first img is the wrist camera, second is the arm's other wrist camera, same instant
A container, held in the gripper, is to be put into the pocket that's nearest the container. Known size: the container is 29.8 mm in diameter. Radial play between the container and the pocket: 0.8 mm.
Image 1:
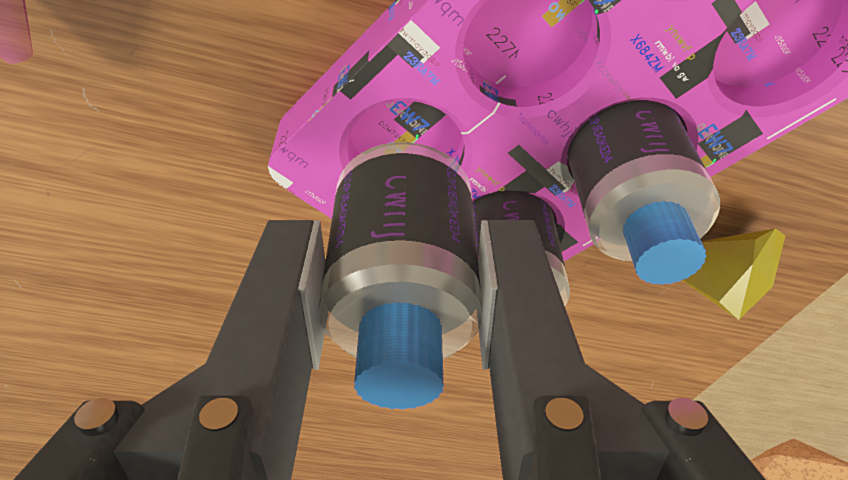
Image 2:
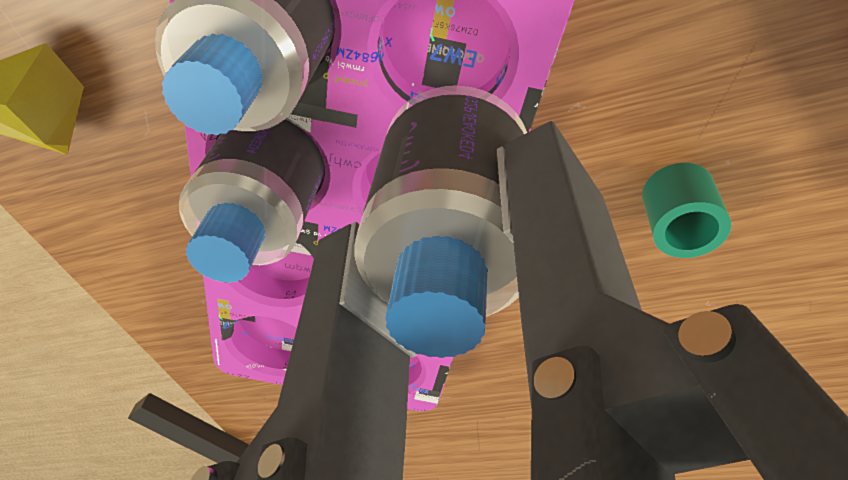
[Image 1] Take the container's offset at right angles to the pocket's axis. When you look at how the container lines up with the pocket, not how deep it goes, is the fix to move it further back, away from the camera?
Yes
